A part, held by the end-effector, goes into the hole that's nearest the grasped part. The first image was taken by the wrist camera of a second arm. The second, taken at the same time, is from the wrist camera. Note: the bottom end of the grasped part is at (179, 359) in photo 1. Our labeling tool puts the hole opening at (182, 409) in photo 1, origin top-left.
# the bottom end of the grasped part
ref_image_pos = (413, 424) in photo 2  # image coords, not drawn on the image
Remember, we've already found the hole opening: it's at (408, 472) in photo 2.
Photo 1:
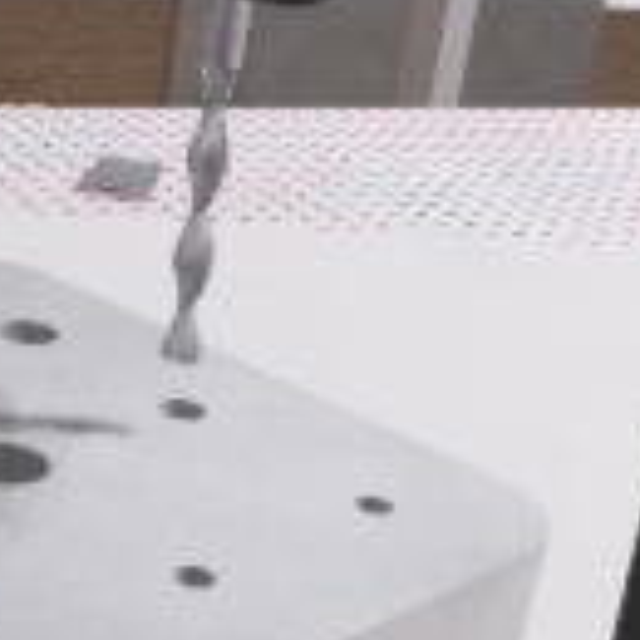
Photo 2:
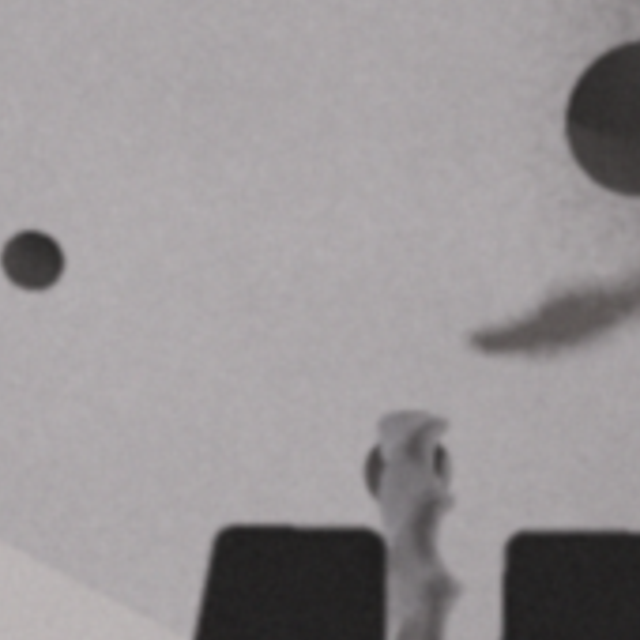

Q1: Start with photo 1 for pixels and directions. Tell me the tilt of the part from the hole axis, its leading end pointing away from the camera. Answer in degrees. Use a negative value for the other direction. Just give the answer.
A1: 0

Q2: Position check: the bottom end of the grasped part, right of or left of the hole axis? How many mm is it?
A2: Left, 1.1 mm

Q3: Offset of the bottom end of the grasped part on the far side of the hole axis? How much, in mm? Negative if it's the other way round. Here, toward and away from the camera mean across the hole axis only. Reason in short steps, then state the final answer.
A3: Photo 1: leading end at (179, 359), hole at (182, 409)
Photo 2: leading end at (413, 424), hole at (408, 472)
Let g be the gap along the axis, d the offset away from photo 1's camera, and s the offset to the right in photo 1
s ≈ -1.1 mm
In photo 1 it looks 5.0 mm out along the axis: 0.92 g + 0.39 d = 5.0
In photo 2 it looks -2.6 mm out along the axis: 0.4 g + 0.91 d + 0.1 s = -2.6
Solving: g = 8.1 mm, d = -6.3 mm
=> -6.3
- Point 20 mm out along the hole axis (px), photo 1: (207, 232)
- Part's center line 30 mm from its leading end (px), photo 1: (219, 67)
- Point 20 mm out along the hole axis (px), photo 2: (415, 625)
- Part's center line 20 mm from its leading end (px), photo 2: (422, 584)
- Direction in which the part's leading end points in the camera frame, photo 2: [-0.02, -0.39, 0.92]
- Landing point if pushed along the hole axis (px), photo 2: (410, 372)
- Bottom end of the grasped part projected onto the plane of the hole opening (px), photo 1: (169, 432)

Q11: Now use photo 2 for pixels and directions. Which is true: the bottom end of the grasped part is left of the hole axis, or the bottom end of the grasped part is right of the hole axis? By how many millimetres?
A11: Right, 0.5 mm

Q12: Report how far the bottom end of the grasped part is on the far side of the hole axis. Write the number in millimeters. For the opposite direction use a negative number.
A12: -6.4

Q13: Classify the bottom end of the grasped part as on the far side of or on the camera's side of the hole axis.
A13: Camera's side
